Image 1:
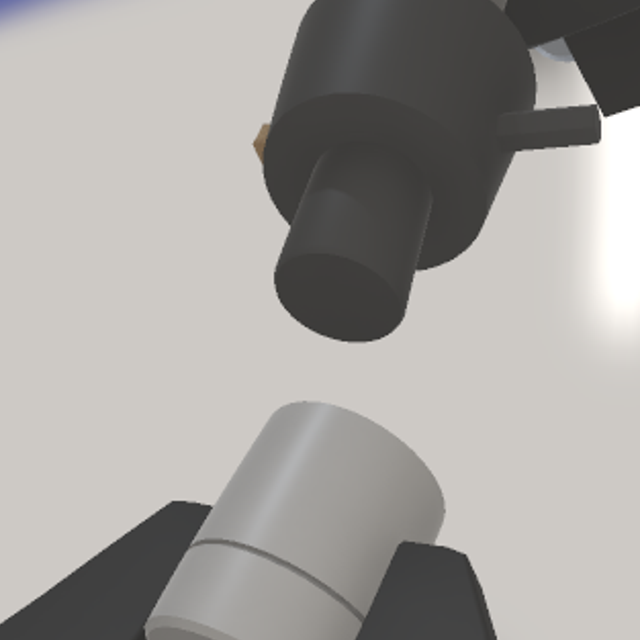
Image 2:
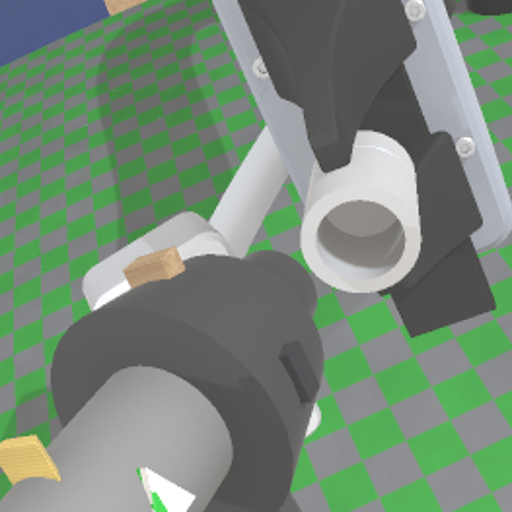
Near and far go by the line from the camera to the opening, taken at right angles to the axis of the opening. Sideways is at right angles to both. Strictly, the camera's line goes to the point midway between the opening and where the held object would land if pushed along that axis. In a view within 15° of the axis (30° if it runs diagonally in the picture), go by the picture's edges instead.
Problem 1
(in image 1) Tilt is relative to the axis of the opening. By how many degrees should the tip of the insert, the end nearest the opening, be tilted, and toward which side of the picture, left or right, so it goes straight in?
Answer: 16° to the left

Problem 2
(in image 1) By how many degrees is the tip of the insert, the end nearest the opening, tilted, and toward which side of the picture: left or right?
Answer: 16° to the right

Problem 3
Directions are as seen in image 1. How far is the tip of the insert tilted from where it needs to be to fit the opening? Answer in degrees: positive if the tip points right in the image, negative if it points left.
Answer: +16°

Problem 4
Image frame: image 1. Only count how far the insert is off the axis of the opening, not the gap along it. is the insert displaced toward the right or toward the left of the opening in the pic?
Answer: toward the left

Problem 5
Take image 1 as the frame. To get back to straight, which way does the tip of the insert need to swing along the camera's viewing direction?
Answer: Toward the camera

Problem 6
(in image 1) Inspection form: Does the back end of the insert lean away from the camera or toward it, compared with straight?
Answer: The back end leans 5° toward the camera.

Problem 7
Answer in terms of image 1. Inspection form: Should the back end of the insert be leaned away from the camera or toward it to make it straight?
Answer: The back end should be leaned 5° away from the camera.

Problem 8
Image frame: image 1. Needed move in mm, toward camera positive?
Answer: -7.5 mm

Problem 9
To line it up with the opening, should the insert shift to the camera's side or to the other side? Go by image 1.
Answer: the other side

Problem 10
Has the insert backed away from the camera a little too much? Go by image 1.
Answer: No
